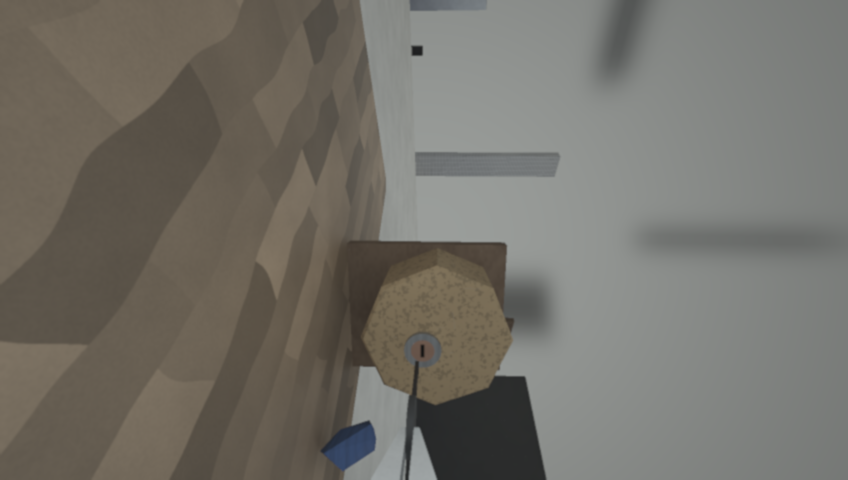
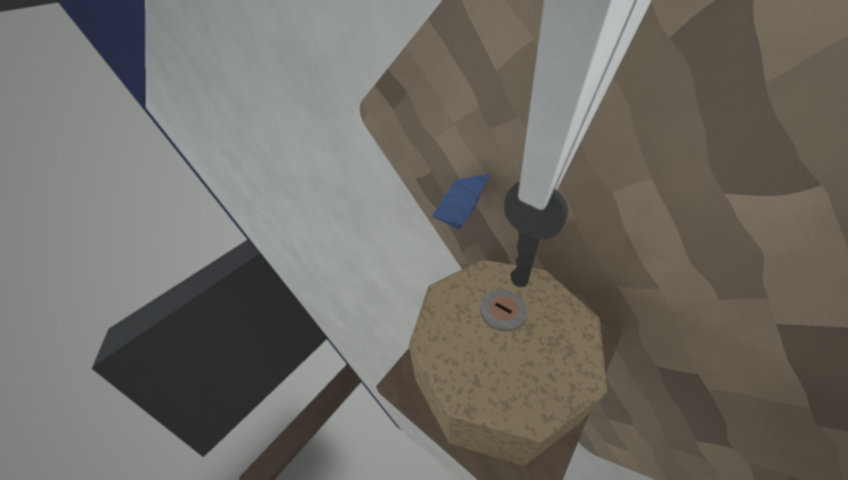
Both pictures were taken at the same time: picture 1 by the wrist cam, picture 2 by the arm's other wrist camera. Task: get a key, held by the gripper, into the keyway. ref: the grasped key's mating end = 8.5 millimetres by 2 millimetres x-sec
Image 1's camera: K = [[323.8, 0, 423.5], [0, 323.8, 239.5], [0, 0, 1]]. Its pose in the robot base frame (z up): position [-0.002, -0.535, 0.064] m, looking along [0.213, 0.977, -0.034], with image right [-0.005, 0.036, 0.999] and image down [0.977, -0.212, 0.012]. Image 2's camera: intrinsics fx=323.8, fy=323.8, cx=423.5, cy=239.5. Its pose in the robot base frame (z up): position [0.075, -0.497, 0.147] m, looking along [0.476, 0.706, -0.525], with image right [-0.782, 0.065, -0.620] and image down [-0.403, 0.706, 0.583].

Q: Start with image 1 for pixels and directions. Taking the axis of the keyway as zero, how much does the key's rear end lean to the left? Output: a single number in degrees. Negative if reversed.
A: 0
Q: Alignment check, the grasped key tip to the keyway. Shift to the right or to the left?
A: right
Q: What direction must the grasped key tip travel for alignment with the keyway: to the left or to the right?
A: right
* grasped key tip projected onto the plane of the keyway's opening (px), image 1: x=419, y=345
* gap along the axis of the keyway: 19.5 mm
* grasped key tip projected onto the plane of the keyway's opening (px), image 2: x=511, y=308
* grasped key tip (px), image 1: x=417, y=364
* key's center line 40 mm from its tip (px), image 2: x=532, y=218
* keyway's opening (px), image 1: x=422, y=351
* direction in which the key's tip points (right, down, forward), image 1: [0.04, -0.21, 0.98]
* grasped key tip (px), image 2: x=517, y=284
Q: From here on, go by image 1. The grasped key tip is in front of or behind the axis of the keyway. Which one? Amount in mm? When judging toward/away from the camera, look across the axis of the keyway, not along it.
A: in front, 3.3 mm
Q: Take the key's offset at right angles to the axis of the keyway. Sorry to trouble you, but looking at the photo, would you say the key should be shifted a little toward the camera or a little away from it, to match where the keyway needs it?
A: away
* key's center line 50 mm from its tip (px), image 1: x=410, y=438
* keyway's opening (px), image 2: x=503, y=308
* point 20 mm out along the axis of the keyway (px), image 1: x=421, y=370
